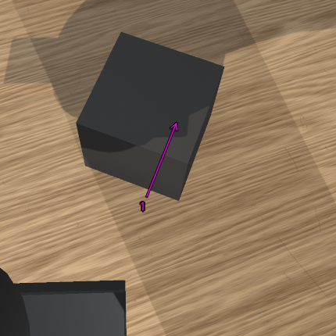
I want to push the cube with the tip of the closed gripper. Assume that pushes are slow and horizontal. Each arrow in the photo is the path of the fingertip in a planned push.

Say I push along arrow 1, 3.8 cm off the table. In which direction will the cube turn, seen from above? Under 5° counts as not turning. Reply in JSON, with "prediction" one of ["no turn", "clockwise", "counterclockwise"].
{"prediction": "counterclockwise"}
